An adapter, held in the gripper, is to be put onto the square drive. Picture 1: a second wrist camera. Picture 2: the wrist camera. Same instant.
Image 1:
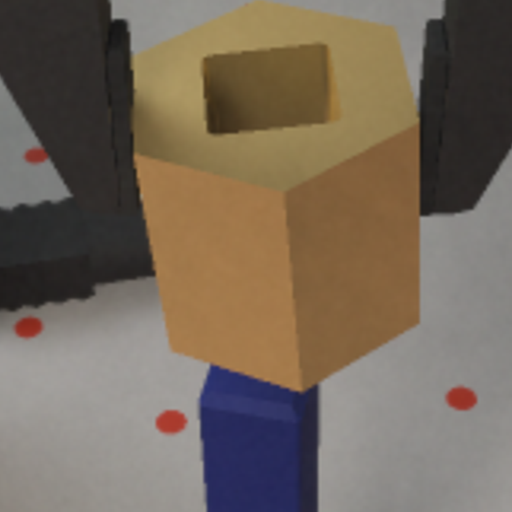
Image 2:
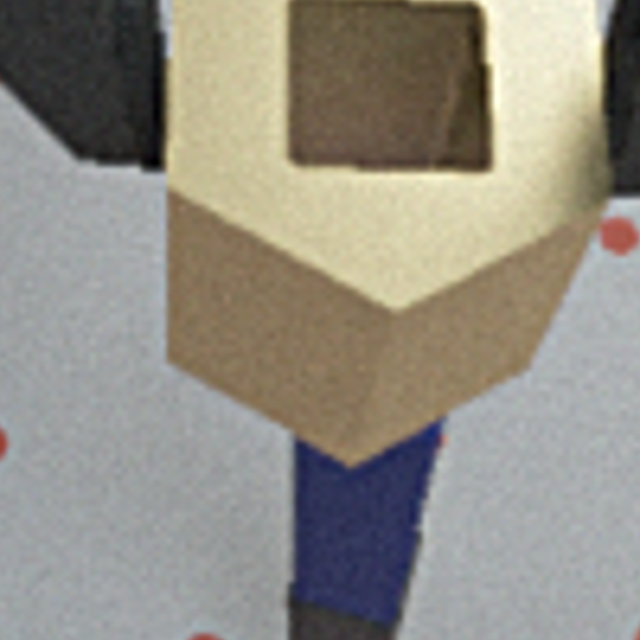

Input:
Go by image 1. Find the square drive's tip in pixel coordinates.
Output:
[260, 367]
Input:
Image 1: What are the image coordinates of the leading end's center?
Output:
[288, 288]
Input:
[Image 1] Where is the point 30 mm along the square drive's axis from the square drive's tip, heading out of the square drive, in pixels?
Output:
[255, 176]
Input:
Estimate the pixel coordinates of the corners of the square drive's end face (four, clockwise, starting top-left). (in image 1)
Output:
[228, 329], [312, 342], [293, 407], [206, 392]
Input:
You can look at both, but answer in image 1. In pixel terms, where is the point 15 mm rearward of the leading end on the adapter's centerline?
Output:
[279, 189]
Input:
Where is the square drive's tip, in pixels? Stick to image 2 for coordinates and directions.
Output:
[382, 349]
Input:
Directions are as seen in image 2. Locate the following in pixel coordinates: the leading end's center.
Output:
[347, 273]
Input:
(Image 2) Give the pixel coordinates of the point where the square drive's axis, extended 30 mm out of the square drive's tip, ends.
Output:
[404, 183]
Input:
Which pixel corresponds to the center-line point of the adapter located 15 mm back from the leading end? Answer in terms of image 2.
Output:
[367, 181]
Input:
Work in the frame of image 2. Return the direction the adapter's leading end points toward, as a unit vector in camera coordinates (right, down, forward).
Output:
[-0.11, 0.40, 0.91]
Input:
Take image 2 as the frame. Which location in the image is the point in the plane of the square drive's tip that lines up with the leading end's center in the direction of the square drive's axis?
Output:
[342, 342]
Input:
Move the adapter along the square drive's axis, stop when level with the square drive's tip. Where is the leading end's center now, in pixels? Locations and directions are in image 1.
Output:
[288, 369]
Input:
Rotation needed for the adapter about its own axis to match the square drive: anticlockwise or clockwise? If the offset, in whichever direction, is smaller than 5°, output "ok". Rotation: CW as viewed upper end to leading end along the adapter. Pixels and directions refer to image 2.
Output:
clockwise
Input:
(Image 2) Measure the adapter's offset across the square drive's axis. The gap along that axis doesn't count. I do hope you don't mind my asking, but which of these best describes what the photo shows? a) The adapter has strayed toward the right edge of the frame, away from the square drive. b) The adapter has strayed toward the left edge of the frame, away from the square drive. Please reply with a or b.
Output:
b
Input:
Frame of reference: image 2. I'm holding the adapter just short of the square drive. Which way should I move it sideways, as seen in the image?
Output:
Right.
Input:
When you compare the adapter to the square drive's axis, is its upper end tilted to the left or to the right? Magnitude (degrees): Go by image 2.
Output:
4° right
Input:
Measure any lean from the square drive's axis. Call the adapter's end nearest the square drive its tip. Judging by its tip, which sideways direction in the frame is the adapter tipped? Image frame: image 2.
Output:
Left
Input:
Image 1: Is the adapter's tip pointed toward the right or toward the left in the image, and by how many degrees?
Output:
Toward the right, 4°
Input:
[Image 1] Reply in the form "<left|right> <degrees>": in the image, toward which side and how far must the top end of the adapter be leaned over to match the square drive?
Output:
right 4
